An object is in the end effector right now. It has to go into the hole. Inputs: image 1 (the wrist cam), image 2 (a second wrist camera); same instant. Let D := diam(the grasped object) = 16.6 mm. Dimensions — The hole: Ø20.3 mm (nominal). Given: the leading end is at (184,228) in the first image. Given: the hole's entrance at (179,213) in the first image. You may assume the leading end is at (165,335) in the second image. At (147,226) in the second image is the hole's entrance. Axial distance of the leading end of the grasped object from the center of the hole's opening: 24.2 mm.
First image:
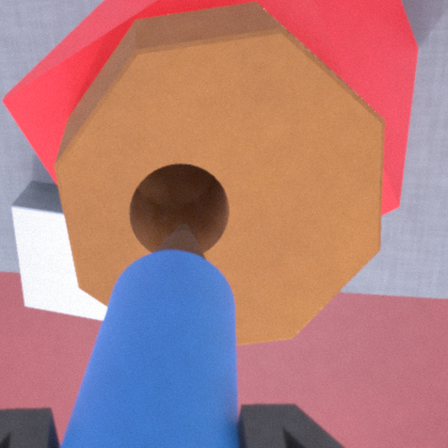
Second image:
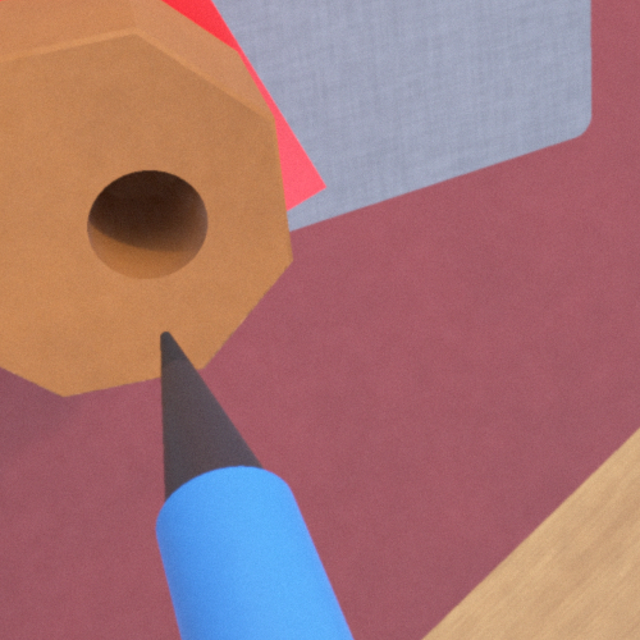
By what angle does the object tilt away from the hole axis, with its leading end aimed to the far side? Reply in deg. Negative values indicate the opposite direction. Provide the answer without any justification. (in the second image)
-5
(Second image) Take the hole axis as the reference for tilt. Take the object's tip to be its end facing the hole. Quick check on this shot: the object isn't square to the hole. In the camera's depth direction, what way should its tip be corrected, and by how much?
Away from the camera, 5°
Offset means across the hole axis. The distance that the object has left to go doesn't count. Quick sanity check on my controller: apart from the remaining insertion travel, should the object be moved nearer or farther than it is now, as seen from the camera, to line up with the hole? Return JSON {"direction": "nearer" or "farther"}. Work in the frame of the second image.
{"direction": "nearer"}
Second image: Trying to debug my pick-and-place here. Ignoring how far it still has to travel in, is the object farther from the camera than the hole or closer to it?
Farther
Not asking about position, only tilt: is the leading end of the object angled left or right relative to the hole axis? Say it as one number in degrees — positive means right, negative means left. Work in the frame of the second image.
-5
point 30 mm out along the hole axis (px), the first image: (187,275)
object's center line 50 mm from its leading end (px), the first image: (165,356)
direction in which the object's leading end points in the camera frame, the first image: [0.09, -0.49, 0.87]
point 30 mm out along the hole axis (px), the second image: (164,321)
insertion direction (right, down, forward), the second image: [-0.07, -0.50, 0.86]
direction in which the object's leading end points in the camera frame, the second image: [-0.17, -0.55, 0.82]
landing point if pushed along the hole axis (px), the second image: (152,258)
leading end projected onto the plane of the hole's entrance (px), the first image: (178,183)
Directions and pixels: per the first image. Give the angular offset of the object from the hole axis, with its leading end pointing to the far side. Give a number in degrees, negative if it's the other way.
5
